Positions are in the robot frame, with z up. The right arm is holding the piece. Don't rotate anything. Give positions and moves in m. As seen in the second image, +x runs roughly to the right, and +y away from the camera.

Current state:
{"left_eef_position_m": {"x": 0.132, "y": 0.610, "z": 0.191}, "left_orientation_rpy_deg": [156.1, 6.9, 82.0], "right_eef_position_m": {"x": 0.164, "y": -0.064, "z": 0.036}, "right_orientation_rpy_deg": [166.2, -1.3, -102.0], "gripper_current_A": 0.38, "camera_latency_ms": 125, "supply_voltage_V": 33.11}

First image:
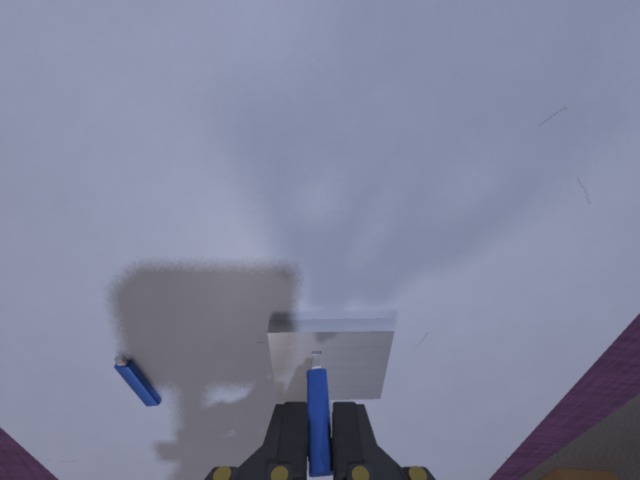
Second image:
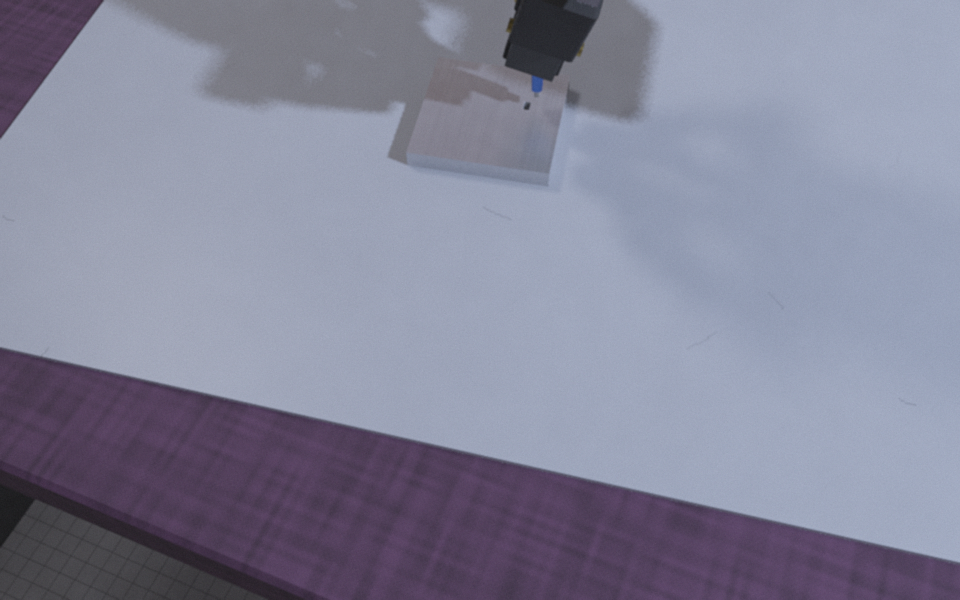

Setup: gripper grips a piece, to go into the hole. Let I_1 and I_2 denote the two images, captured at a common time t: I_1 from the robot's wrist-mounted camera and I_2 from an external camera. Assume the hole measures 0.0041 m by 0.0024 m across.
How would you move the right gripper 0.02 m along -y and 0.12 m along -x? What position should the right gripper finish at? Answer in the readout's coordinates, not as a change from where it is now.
{"x": 0.044, "y": -0.084, "z": 0.036}
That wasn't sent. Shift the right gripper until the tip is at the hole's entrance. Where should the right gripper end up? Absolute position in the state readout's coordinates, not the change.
{"x": 0.160, "y": -0.063, "z": 0.030}
